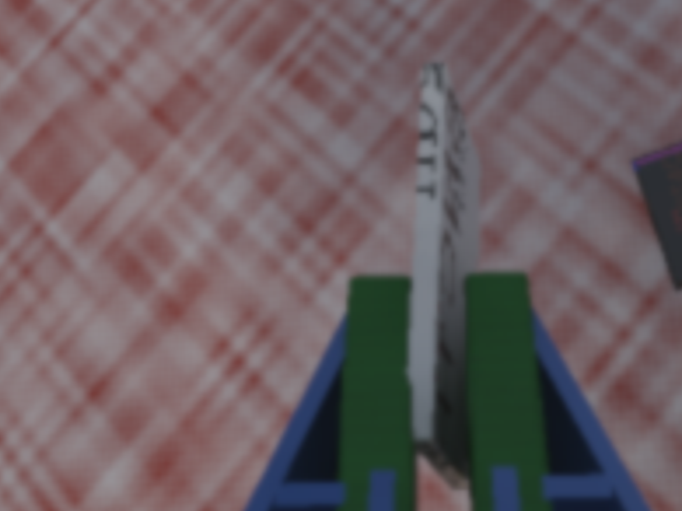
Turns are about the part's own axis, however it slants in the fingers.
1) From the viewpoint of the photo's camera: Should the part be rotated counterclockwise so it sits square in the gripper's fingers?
No

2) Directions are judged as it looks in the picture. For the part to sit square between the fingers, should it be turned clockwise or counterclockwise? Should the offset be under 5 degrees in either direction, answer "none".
Clockwise

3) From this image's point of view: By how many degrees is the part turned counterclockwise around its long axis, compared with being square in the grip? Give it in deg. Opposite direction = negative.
9
